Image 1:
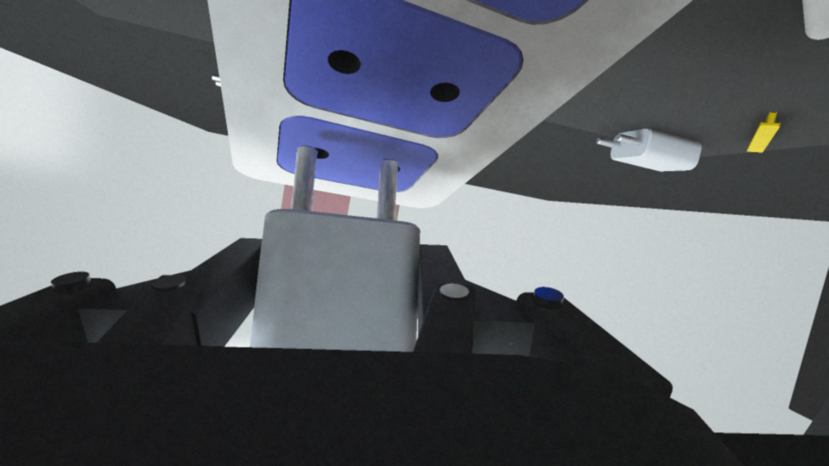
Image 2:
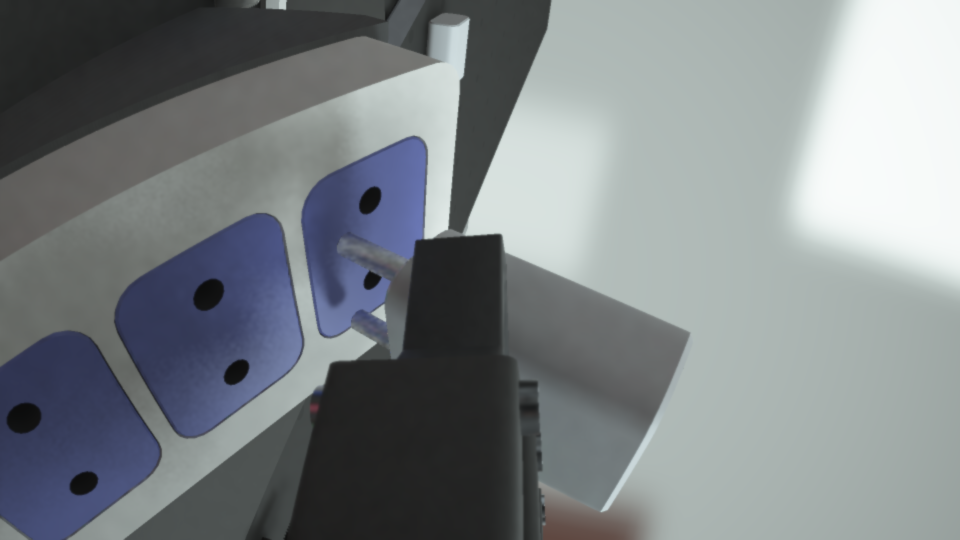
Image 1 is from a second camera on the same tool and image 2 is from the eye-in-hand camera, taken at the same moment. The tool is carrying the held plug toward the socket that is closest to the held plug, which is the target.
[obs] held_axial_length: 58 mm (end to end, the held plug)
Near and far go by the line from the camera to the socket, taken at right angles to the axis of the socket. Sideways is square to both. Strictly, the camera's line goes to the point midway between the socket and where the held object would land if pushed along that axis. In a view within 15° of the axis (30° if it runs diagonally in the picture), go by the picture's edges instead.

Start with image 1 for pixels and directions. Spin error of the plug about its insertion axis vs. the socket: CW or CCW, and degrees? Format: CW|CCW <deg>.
CCW 2

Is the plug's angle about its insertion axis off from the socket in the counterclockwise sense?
Yes.

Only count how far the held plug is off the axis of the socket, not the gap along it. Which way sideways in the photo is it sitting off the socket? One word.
left

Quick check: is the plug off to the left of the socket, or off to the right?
It's off to the left.

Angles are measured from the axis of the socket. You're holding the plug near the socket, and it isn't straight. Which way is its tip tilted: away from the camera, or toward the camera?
toward

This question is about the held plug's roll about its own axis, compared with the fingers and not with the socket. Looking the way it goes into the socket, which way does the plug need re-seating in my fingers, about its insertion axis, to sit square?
Counterclockwise

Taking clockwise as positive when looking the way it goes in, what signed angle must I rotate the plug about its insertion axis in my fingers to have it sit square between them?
-17°

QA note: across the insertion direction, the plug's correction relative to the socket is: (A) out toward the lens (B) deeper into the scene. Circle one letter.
B

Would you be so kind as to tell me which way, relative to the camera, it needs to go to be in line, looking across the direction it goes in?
Away from the camera
